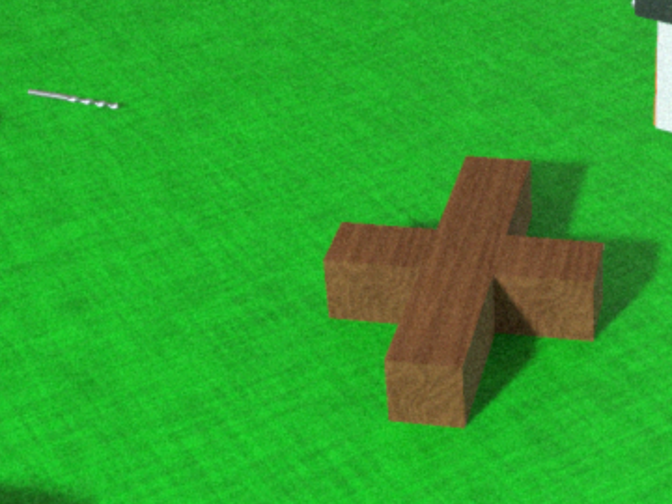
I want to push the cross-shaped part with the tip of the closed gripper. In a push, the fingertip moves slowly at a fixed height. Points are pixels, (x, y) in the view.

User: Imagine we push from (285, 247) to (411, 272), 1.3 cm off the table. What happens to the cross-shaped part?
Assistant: It slides along with almost no turn.
